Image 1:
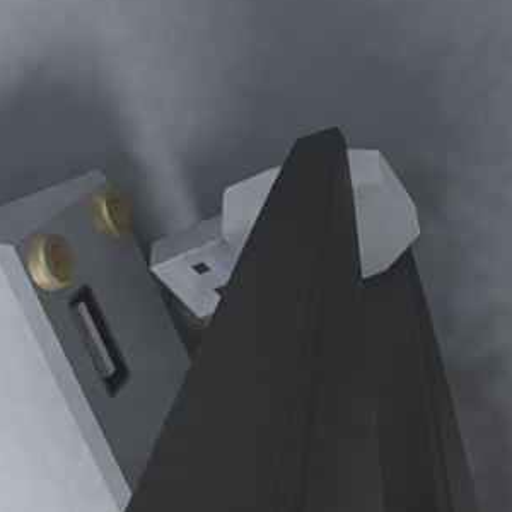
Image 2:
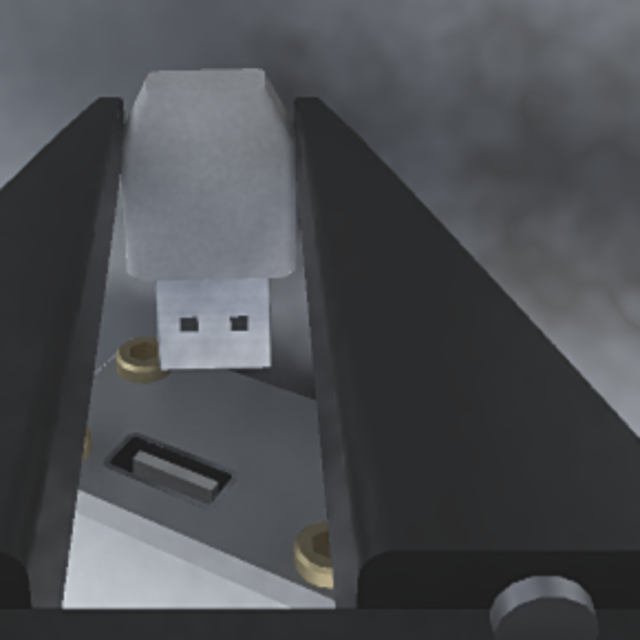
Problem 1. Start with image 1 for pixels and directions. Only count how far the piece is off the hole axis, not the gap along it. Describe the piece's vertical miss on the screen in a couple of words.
Too far up
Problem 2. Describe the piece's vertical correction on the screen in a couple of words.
Move it down
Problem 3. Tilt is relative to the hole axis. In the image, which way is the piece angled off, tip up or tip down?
Tip down
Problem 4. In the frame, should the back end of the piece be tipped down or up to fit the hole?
down
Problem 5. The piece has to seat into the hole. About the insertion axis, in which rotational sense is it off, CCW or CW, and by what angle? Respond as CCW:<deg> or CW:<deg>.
CCW:30
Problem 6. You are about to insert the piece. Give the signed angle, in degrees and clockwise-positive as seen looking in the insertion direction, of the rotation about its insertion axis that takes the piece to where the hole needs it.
+30°
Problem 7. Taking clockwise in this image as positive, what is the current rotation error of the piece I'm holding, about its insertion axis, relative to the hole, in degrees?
-30°
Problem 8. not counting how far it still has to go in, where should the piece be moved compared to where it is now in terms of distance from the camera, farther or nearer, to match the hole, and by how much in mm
nearer, 10 mm
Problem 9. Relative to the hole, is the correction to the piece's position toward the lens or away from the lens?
Toward the lens
